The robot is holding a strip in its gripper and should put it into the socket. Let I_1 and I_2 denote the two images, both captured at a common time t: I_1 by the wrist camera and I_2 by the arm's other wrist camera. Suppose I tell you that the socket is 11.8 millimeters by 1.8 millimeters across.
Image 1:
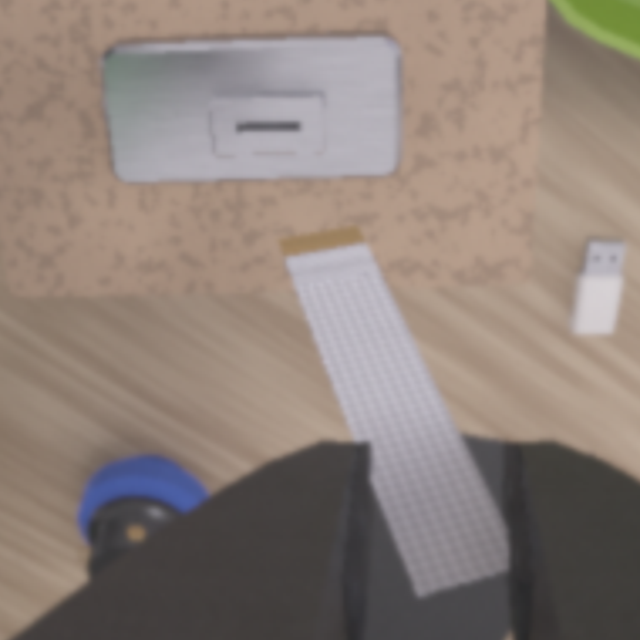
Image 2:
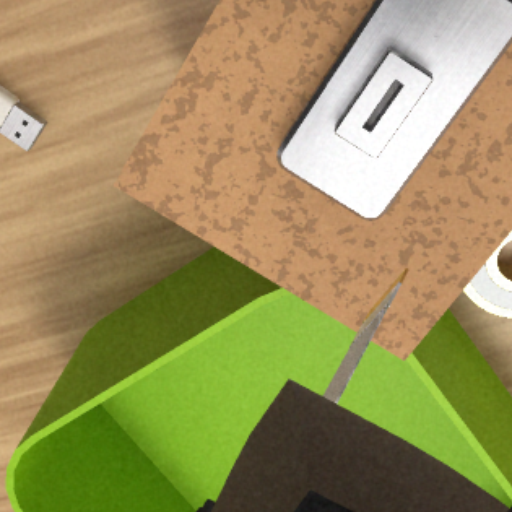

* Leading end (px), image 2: [388, 290]
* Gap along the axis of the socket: 59.5 mm
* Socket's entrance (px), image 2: [382, 106]
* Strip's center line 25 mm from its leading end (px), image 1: [375, 365]
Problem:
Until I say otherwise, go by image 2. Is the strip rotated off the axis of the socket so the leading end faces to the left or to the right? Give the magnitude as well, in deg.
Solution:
Right, 17°
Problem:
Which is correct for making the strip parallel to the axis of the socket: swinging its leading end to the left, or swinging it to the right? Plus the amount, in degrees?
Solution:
Left, 17°
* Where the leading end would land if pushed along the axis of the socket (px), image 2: [384, 165]
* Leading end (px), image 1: [318, 233]
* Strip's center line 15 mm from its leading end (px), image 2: [358, 346]
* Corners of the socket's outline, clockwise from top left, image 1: [235, 123], [299, 122], [299, 131], [236, 132]
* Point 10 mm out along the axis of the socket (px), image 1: [263, 147]
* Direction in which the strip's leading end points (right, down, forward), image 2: [0.39, -0.47, 0.79]
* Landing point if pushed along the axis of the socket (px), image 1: [322, 87]
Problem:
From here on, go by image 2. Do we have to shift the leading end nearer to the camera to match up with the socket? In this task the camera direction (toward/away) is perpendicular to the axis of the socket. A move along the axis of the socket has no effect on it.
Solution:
Yes
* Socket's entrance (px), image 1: [267, 127]
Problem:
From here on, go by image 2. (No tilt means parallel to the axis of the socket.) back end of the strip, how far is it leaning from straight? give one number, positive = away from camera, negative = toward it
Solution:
+6°
